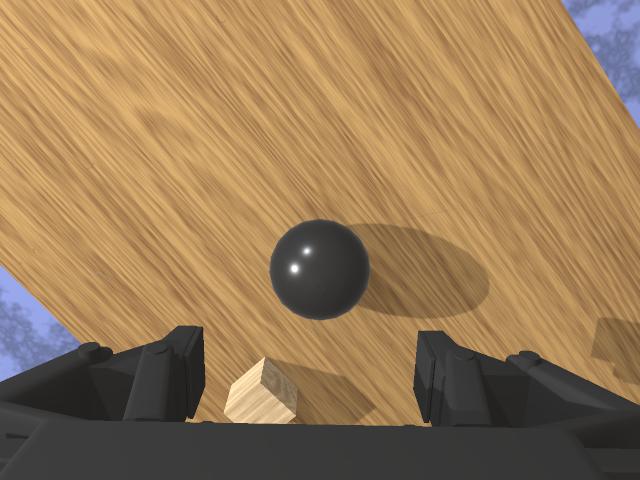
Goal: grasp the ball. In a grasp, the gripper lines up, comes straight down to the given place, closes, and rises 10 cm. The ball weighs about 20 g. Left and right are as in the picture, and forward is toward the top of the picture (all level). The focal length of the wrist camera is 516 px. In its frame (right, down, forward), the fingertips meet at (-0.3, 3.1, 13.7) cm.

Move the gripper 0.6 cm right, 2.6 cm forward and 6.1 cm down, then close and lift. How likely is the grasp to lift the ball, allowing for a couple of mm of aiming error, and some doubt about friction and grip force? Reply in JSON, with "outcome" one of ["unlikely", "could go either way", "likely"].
{"outcome": "unlikely"}

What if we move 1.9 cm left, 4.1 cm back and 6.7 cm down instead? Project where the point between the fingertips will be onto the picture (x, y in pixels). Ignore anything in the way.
(266, 365)

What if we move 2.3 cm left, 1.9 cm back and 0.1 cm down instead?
(227, 417)

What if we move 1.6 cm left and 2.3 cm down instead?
(259, 320)

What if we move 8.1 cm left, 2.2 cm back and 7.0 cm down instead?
(114, 320)
